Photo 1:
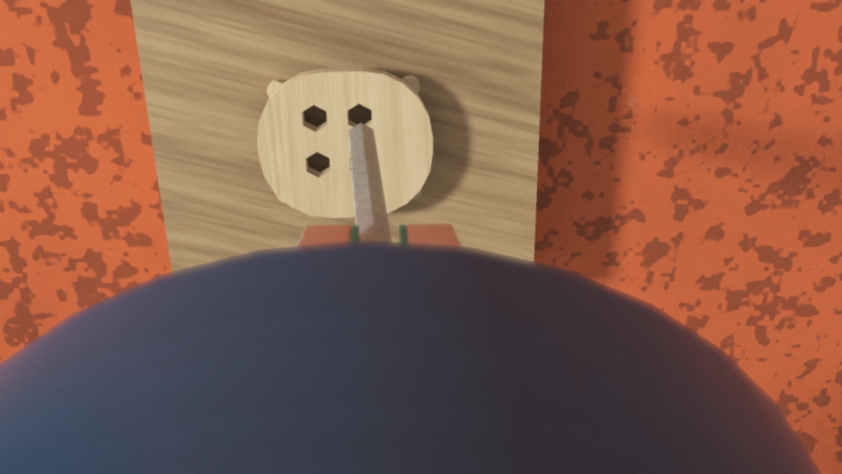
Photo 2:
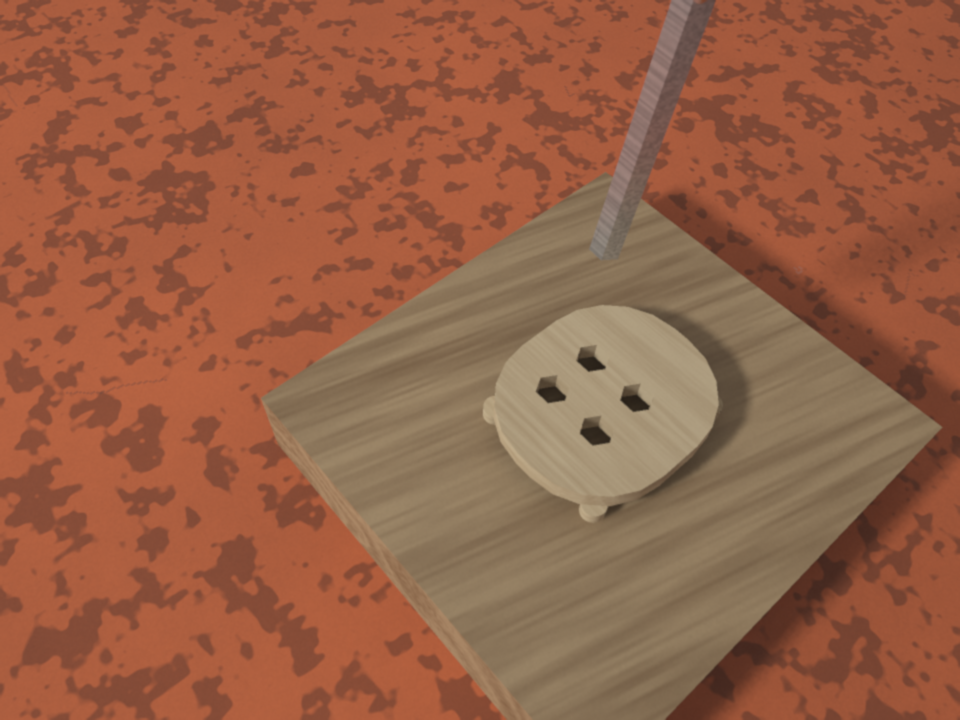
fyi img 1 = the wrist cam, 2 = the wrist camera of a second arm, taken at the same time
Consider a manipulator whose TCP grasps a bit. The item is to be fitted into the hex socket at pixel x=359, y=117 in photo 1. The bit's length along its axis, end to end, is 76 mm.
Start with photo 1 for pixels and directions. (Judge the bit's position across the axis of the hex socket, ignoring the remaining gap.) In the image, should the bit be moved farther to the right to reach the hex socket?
No
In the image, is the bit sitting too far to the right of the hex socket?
Yes
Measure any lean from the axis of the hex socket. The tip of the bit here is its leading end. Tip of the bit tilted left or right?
Left
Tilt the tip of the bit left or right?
Right
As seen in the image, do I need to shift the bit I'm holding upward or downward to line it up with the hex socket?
downward
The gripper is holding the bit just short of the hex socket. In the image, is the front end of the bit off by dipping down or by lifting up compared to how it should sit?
up
